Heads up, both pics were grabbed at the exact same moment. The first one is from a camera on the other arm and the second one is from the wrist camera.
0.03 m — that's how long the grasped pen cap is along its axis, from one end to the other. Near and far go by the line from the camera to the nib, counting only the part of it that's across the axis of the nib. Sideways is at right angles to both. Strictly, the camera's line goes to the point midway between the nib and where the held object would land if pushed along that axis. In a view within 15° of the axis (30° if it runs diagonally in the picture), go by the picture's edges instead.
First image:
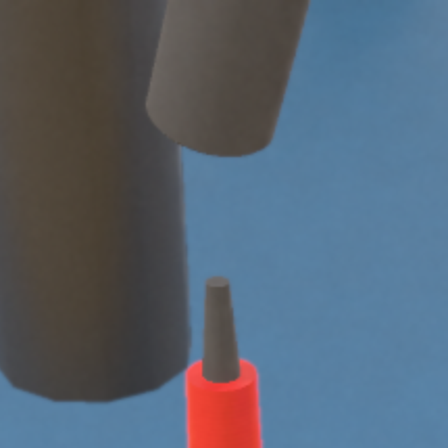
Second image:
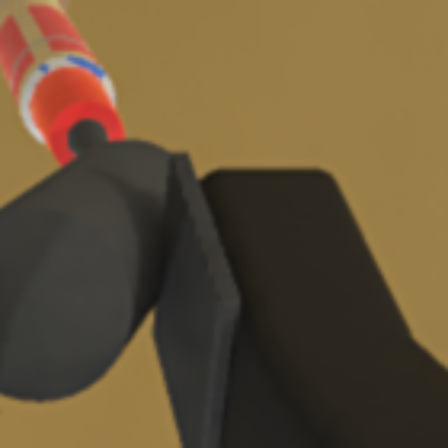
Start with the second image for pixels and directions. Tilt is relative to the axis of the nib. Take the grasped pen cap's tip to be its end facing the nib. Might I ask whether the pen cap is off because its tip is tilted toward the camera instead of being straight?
No
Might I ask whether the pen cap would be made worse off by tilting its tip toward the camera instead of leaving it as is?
No
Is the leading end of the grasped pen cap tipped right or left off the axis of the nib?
right
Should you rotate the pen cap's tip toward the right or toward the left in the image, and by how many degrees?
Toward the left, 11°
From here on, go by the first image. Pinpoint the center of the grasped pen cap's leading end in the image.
(209, 120)
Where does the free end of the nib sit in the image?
(217, 281)
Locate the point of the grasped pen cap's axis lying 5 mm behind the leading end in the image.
(224, 61)
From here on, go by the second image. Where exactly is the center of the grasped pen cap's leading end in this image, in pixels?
(127, 213)
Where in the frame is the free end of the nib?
(101, 164)
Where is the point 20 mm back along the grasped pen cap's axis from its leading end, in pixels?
(71, 268)
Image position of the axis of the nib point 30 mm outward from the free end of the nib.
(171, 293)
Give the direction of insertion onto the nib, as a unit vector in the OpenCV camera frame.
[-0.04, -0.32, 0.95]
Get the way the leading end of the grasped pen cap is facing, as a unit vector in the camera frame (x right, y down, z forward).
[0.25, -0.21, 0.95]
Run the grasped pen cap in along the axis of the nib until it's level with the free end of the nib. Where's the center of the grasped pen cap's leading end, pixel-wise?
(101, 164)
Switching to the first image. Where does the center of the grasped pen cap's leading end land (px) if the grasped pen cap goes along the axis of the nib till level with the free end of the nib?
(217, 281)
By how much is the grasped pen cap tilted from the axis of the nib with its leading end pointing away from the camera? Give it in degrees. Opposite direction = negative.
11
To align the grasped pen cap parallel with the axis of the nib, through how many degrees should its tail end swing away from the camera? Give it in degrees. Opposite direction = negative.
11
